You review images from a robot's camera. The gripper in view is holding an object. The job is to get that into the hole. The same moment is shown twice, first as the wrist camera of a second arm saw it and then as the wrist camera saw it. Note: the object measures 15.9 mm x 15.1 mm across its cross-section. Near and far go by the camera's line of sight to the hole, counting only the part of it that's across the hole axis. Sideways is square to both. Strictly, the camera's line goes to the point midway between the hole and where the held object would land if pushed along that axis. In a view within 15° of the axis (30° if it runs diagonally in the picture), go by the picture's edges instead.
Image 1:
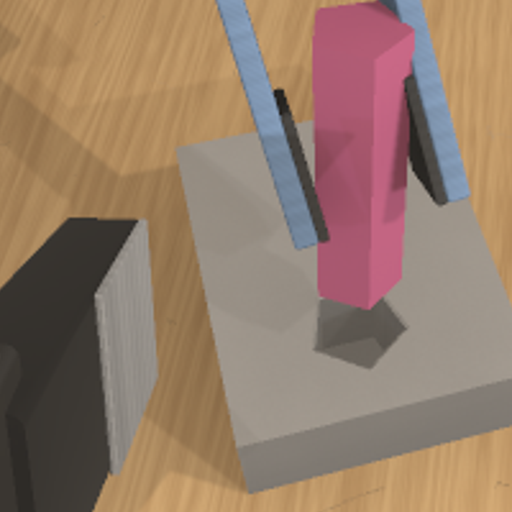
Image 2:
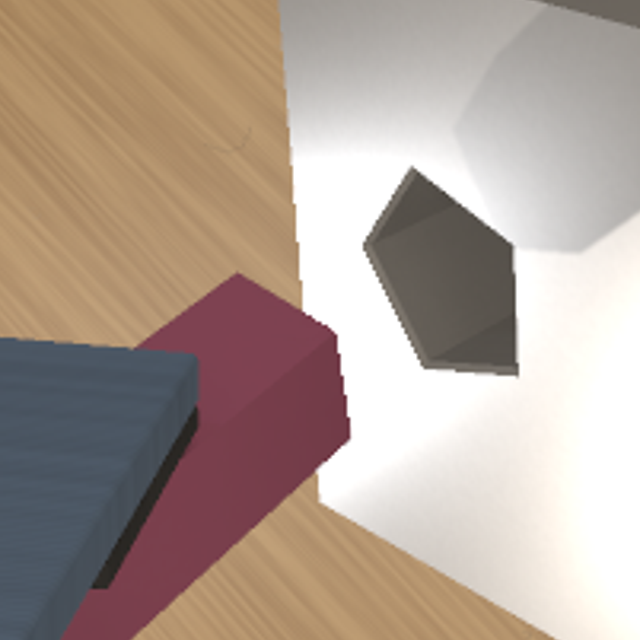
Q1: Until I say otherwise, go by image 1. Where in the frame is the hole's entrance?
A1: [356, 324]
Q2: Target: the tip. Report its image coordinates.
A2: [356, 277]
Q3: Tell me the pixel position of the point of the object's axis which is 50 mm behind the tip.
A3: [358, 54]
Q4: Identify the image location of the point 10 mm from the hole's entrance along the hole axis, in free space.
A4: [356, 299]
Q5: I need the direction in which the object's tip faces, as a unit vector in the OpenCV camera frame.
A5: [-0.03, 0.73, 0.68]
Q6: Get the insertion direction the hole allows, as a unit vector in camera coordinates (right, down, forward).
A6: [-0.01, 0.58, 0.81]
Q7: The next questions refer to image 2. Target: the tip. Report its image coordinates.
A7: [277, 365]
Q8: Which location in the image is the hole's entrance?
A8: [443, 280]
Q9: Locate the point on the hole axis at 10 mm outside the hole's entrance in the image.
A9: [358, 325]
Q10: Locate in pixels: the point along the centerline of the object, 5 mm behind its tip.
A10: [236, 397]
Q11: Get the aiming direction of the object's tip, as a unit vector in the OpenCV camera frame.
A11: [0.55, -0.38, 0.74]
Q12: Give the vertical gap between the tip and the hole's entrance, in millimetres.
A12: 18.6 mm
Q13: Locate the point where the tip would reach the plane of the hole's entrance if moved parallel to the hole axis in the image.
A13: [440, 279]
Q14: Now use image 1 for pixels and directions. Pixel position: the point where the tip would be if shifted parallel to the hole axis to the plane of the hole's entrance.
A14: [357, 325]
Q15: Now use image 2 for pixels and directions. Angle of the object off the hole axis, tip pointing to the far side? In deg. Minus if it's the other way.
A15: +6
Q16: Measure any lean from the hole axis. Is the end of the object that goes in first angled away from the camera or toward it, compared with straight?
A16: away
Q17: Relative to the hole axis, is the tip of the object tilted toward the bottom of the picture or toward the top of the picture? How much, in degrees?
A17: up, 9 degrees
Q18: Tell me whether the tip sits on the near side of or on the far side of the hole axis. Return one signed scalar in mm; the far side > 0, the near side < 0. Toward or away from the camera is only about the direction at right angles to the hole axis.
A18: +0.3
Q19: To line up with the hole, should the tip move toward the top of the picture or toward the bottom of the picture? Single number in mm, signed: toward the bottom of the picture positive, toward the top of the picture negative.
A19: +0.2
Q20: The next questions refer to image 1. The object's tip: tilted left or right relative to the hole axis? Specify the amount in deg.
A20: left, 1 degree
